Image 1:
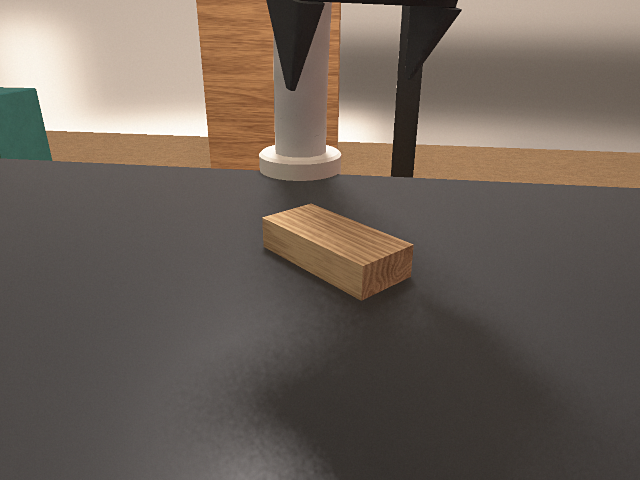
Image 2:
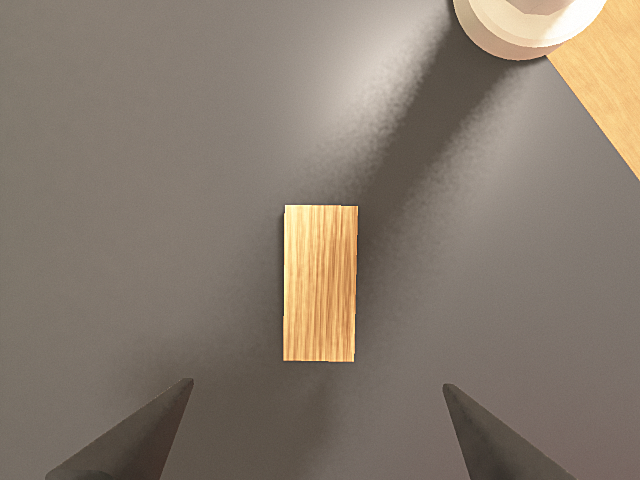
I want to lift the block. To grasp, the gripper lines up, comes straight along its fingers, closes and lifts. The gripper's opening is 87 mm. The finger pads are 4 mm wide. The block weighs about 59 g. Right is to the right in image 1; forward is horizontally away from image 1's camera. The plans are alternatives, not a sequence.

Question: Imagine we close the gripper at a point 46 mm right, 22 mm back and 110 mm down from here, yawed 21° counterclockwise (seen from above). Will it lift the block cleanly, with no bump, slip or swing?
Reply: No.

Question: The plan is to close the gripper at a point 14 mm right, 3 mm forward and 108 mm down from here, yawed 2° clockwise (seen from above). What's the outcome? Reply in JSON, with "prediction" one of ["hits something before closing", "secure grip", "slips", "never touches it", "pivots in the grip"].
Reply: {"prediction": "secure grip"}

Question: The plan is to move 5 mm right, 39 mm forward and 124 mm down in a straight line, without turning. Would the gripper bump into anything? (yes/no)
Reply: yes
